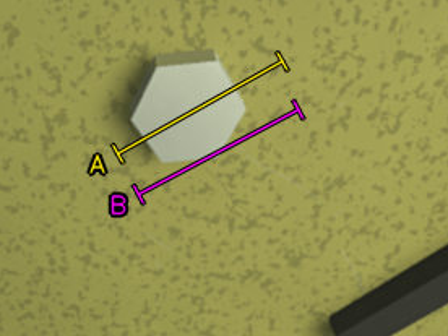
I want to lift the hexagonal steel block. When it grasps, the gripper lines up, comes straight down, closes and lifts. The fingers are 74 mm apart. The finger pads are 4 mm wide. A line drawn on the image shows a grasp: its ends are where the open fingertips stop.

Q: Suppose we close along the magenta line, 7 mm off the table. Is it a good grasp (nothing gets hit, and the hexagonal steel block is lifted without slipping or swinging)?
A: No.
